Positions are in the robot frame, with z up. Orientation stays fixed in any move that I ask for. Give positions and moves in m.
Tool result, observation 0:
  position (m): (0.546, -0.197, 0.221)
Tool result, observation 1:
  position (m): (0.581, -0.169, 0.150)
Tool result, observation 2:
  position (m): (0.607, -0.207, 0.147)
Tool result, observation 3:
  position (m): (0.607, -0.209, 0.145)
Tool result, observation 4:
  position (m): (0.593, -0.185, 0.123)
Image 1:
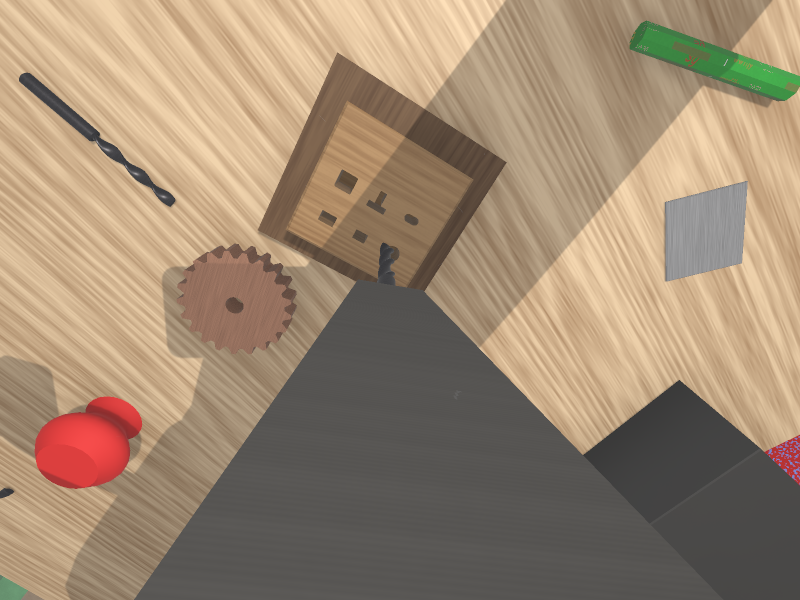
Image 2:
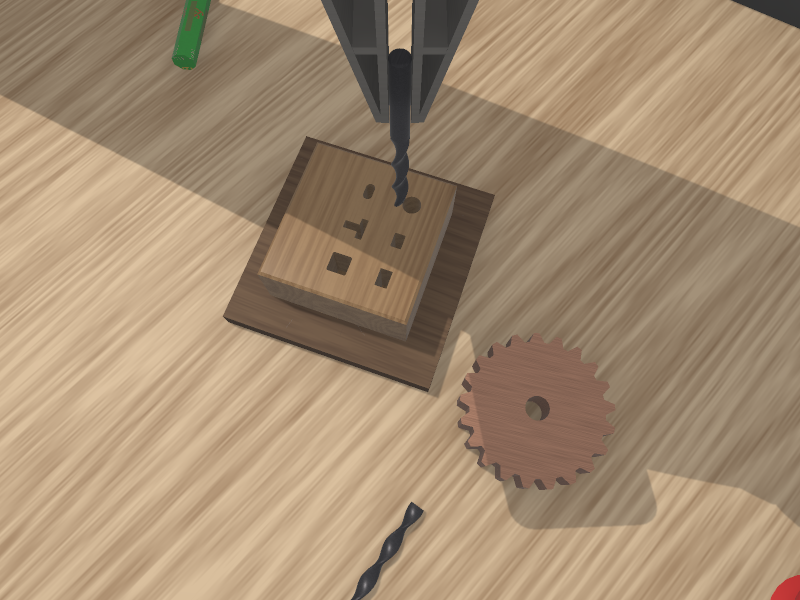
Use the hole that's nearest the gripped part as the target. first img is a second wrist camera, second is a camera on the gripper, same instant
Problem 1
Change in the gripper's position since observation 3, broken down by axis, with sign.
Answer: (-0.014, 0.024, -0.022)
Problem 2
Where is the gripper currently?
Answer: (0.593, -0.185, 0.123)
